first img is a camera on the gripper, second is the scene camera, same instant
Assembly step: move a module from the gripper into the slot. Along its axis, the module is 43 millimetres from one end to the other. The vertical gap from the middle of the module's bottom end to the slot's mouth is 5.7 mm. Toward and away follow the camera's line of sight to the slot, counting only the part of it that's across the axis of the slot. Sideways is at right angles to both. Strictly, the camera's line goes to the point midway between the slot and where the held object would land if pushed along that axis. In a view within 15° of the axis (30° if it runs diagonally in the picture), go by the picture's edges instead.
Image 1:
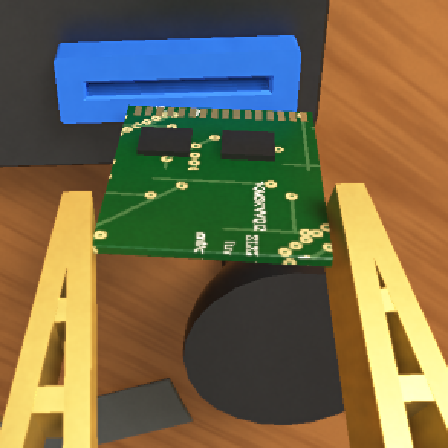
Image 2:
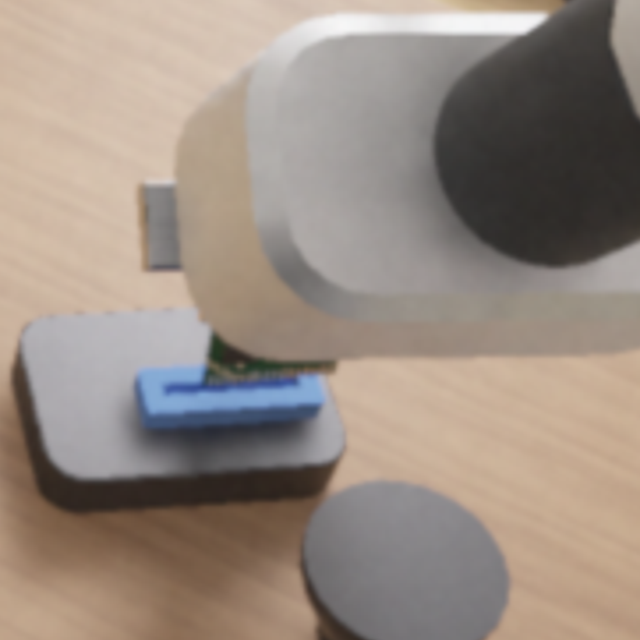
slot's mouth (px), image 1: (177, 88)
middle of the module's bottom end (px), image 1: (219, 111)
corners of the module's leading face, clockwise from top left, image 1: (128, 104), (312, 111), (311, 119), (129, 112)
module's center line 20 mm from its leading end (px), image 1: (215, 169)
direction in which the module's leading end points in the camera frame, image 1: [0.11, -0.59, 0.80]
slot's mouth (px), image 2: (231, 385)
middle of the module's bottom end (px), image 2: (267, 378)
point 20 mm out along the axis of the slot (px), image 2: (248, 338)
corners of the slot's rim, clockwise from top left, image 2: (163, 385), (296, 376), (299, 385), (165, 394)
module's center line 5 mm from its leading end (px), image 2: (270, 366)
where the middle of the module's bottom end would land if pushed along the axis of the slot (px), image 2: (262, 391)
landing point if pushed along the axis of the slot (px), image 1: (217, 97)
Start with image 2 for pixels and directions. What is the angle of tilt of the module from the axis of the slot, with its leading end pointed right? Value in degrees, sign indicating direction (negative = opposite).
5
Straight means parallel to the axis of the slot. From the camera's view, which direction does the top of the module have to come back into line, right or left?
Right
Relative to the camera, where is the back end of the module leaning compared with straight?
Toward the camera
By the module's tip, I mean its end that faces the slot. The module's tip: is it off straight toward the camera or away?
Away, by 3°.
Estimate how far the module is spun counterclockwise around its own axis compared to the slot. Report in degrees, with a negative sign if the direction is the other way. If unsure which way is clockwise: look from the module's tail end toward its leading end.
-1
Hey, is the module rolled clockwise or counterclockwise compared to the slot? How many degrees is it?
1 degree clockwise
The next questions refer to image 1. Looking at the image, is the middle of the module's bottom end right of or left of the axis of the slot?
right
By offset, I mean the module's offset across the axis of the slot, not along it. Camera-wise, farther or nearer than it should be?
Farther
